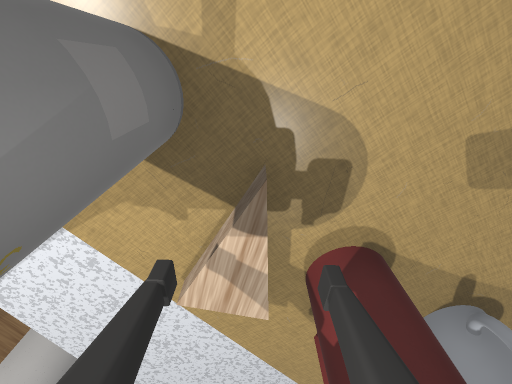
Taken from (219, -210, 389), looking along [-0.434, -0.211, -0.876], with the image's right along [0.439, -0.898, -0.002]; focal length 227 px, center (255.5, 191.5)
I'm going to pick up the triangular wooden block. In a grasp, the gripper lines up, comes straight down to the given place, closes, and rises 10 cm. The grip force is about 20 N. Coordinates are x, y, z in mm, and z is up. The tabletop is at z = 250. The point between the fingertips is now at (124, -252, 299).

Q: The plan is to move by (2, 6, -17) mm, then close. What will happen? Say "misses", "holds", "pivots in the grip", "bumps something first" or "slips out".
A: misses

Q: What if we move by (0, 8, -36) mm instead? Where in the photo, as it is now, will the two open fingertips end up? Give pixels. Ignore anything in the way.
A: (180, 228) and (297, 232)

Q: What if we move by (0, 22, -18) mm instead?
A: (150, 238) and (283, 243)

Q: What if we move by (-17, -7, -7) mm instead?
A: (182, 285) and (311, 289)

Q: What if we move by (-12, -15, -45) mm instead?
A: (208, 242) and (313, 246)

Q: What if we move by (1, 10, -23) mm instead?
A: (172, 237) and (299, 242)

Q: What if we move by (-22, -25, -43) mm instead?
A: (214, 256) and (316, 260)
